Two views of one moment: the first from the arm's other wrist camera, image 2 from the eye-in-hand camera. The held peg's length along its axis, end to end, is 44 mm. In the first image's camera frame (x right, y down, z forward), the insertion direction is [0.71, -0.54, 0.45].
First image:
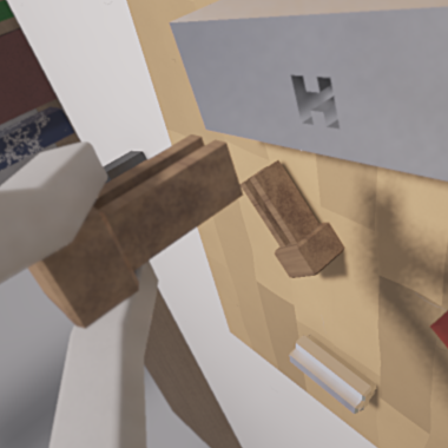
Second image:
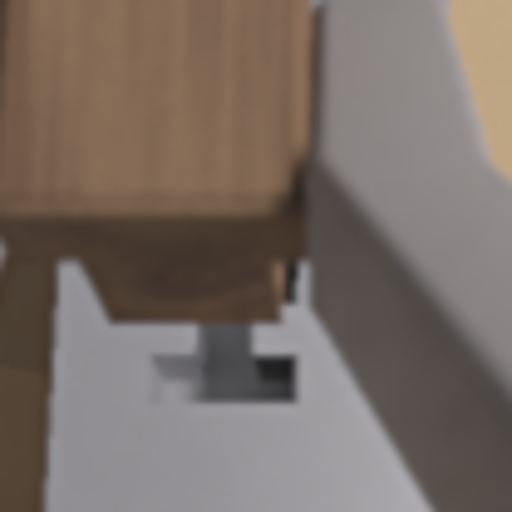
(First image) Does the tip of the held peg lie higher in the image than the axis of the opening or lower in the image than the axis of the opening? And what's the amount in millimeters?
Higher, 0.1 mm
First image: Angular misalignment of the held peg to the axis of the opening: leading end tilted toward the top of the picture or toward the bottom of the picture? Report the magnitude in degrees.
0 deg
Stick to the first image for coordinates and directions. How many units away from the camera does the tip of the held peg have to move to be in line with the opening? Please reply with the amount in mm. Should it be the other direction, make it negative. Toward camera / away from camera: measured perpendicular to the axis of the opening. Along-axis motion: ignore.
-0.2
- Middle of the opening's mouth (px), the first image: (315, 101)
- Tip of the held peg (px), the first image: (217, 164)
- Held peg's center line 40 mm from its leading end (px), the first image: (59, 264)
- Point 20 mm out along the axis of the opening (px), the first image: (260, 137)
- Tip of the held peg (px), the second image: (198, 240)
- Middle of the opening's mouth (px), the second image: (225, 330)
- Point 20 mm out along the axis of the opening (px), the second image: (210, 282)
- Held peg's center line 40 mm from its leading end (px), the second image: (154, 77)
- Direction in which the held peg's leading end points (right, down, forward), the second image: [-0.01, 0.39, 0.92]
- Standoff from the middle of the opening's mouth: 33.7 mm
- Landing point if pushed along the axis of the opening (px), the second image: (224, 327)
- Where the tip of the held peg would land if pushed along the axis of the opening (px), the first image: (314, 101)
